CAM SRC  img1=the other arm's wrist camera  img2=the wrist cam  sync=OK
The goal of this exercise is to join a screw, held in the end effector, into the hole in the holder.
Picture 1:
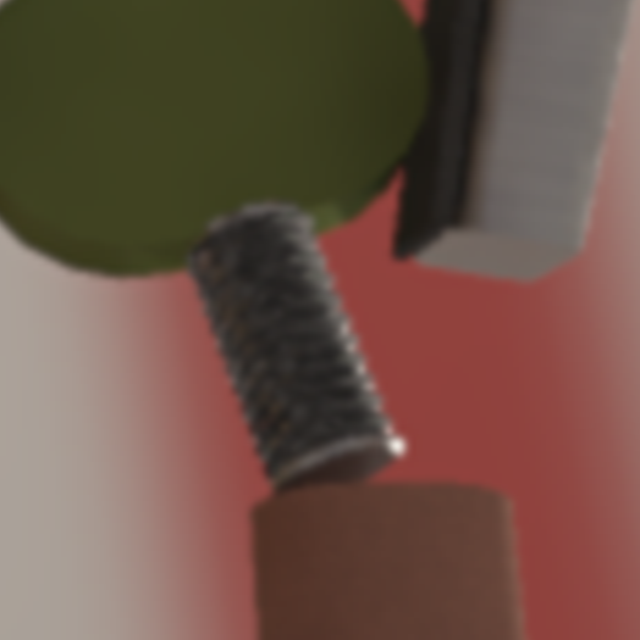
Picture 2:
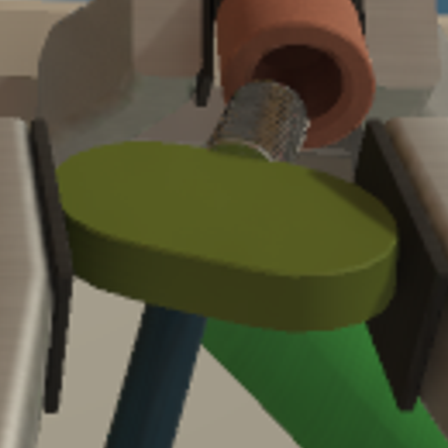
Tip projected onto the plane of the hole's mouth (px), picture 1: (338, 495)
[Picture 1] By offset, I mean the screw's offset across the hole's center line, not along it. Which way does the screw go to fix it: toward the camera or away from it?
Away from the camera, 4.0 mm.
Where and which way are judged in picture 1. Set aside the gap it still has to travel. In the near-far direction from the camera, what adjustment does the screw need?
Move it farther from the camera.
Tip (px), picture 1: (336, 473)
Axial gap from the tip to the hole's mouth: 1.5 mm
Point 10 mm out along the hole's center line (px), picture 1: (367, 365)
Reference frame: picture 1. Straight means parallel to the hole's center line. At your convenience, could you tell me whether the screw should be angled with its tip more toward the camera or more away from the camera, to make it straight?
Away
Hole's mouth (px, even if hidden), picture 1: (378, 503)
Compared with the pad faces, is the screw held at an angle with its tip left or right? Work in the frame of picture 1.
Right
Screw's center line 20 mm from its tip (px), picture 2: (236, 183)
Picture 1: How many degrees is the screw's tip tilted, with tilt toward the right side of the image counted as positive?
17°
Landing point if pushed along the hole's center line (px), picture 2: (267, 109)
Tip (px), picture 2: (268, 116)
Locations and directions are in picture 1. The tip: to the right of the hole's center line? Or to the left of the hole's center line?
Left
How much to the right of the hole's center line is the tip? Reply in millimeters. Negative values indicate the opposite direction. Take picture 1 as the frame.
-2.7
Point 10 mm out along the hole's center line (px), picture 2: (307, 133)
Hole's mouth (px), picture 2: (298, 87)
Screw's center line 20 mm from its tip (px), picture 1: (240, 224)
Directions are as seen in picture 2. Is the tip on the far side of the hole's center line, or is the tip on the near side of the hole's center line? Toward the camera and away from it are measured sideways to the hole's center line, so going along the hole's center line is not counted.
Far side
